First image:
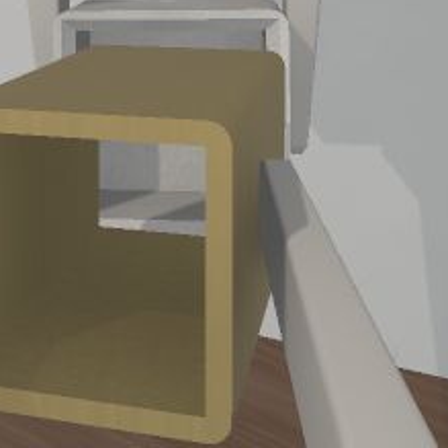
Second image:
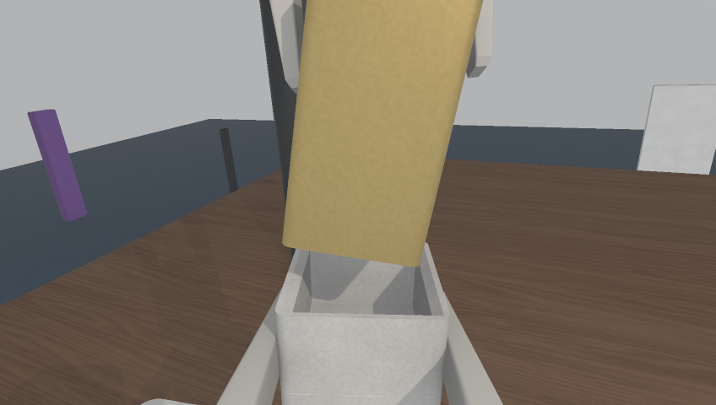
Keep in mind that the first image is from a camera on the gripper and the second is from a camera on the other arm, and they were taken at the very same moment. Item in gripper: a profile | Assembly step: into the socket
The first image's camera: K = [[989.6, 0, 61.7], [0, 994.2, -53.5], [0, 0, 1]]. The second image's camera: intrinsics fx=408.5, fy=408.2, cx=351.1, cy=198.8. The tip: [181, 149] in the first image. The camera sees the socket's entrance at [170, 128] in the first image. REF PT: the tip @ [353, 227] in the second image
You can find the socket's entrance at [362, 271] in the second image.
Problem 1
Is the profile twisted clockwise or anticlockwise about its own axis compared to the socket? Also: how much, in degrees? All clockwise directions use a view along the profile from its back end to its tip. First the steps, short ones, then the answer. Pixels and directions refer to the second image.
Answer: Across its tip, its midline runs from [293, 218] to [414, 237]
Matched to the socket, that would run from [293, 218] to [414, 236]
So it's rolled about 1° clockwise
So: 1 degree clockwise
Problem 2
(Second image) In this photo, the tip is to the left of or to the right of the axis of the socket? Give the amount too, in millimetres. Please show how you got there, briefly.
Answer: Tip at [353, 227], socket at [362, 271]
Gap along the axis ≈ 11.9 mm
Pushed straight in, it lands at [353, 270]
Its miss has a component of 8.9 px to the left
Scale that way ≈ 3.94 px/mm
Offset = 8.9 / 3.94 = 2.3 mm
So: 2.3 mm left
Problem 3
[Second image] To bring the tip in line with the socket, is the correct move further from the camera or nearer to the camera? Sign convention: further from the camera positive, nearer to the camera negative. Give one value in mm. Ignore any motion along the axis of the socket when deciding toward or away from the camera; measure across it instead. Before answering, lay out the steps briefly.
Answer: Tip at [353, 227], socket at [362, 271]
Gap along the axis ≈ 11.9 mm
Pushed straight in, it lands at [353, 270]
Its miss has a component of 1.4 px further from the camera
Scale that way ≈ 2.02 px/mm
Offset = 1.4 / 2.02 = 0.7 mm
So: -0.7
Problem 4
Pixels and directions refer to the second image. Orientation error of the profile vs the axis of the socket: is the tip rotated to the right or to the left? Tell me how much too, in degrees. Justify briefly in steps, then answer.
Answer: Tip at [353, 227]
30 mm back along its center line: [374, 104]
If it were straight, that would be at [354, 102]
The difference has a component of 20.1 px to the right
At about 4.57 px/mm, that's 20.1 / 4.57 = 4.4 mm
Its back end leans asin(4.4 / 30) = 8° that way, so its tip points to the left
So: 8 degrees left
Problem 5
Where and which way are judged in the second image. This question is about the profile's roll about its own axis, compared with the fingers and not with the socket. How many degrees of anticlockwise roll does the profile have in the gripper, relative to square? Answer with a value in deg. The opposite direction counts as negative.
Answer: 0
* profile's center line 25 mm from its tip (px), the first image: [142, 192]
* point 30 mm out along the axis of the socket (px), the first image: [157, 174]
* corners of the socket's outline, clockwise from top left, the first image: [73, 32], [266, 31], [270, 226], [77, 221]
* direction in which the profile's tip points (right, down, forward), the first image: [0.31, -0.02, 0.95]
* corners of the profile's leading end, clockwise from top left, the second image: [303, 197], [409, 214], [421, 268], [279, 245]
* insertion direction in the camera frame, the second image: [0.00, 0.94, 0.35]
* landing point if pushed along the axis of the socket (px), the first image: [184, 132]
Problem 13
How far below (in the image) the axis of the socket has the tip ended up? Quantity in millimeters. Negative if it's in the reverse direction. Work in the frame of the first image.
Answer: 0.6
